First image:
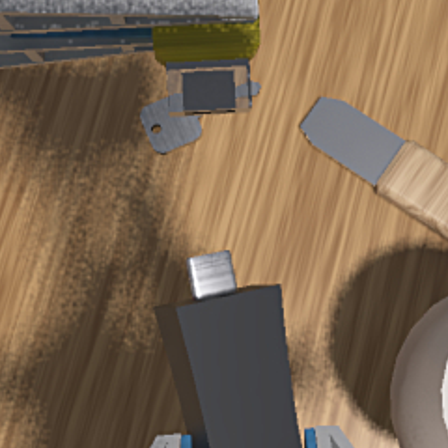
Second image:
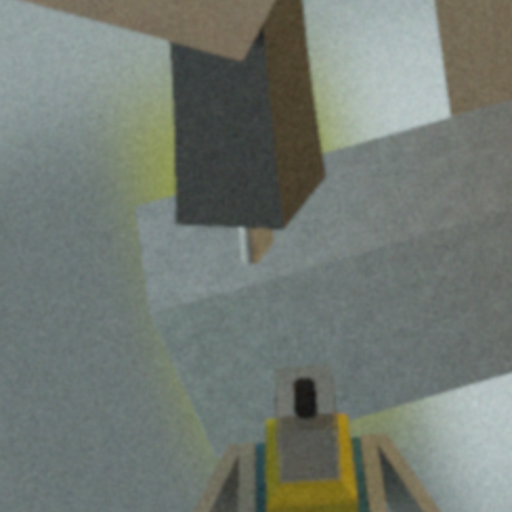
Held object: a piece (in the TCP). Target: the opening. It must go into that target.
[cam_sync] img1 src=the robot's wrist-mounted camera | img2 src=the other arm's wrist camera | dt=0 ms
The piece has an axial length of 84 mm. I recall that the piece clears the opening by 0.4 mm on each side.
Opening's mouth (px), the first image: (210, 112)
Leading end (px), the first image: (207, 254)
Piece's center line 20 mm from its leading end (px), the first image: (238, 409)
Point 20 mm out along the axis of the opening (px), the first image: (219, 264)
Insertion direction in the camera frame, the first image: [-0.06, -1.00, 0.04]
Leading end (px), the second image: (258, 252)
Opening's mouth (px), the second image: (305, 397)
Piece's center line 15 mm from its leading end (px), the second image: (245, 101)
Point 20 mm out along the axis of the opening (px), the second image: (294, 228)
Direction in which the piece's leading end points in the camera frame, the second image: [0.06, 0.95, 0.29]
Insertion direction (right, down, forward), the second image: [0.05, 0.91, 0.41]
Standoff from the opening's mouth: 18.5 mm
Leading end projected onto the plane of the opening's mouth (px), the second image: (270, 408)
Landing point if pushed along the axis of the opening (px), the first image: (199, 110)
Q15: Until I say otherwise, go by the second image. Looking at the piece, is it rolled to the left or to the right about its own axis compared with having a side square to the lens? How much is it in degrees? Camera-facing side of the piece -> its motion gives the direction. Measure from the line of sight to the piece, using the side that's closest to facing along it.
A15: Left, 20.4°
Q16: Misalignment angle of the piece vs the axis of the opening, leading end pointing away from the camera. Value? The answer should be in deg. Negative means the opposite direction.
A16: -7.7
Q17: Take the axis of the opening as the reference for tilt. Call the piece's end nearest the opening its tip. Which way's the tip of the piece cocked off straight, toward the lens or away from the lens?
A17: Toward
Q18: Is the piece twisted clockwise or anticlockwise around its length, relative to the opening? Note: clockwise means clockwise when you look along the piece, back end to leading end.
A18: Clockwise
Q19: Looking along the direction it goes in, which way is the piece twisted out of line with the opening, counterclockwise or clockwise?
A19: It's twisted 18.1° clockwise out of line.
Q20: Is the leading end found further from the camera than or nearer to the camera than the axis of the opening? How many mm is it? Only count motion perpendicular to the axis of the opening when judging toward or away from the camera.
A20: Nearer, 1.4 mm
